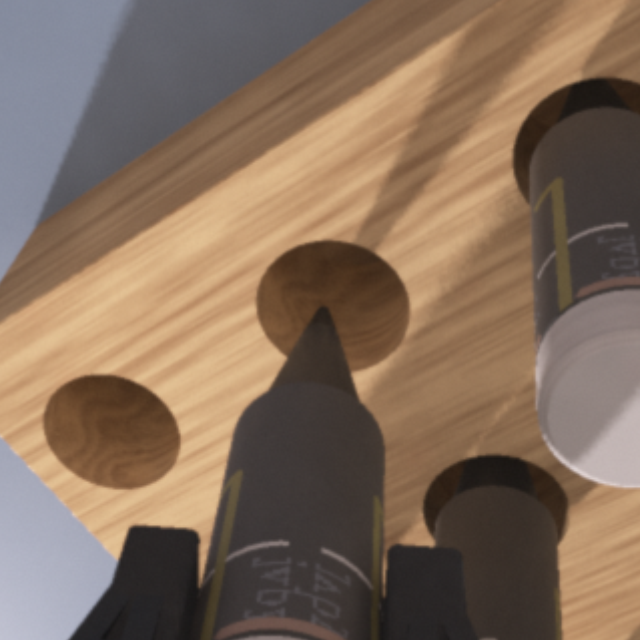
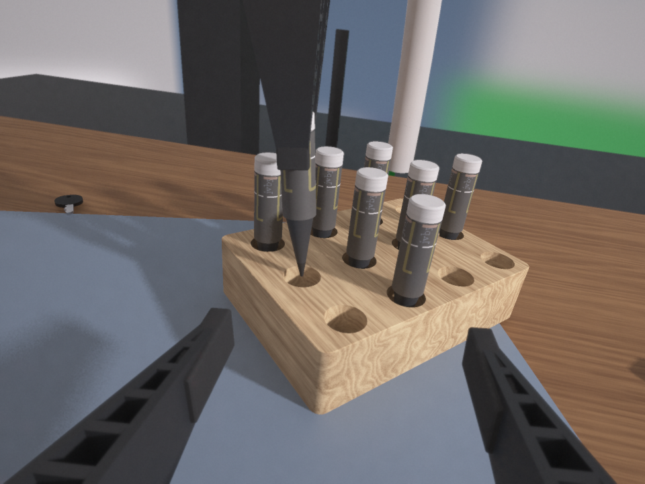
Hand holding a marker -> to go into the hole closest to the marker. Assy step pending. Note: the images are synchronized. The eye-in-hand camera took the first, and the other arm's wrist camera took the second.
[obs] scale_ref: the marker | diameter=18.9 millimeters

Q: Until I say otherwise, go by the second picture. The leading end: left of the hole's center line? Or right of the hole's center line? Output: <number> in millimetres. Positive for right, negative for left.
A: 0
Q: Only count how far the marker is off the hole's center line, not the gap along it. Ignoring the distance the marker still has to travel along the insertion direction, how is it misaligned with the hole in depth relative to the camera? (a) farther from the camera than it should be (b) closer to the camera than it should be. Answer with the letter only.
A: b
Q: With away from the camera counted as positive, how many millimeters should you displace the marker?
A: 1 mm
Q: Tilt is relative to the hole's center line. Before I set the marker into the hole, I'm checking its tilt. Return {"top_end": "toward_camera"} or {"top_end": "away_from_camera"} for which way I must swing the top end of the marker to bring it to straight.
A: {"top_end": "toward_camera"}
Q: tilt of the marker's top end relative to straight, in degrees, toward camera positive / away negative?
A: -4°
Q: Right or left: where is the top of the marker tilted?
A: left
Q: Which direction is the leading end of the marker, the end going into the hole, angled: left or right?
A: right
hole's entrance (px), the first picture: (332, 308)
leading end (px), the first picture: (323, 311)
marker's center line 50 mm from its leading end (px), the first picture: (302, 495)
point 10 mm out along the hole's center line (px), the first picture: (324, 344)
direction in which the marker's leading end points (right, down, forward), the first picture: [0.11, -0.41, 0.90]
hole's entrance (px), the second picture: (301, 276)
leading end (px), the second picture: (301, 275)
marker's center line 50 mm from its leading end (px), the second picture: (298, 197)
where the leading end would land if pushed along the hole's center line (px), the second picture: (301, 277)
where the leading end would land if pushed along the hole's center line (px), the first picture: (324, 307)
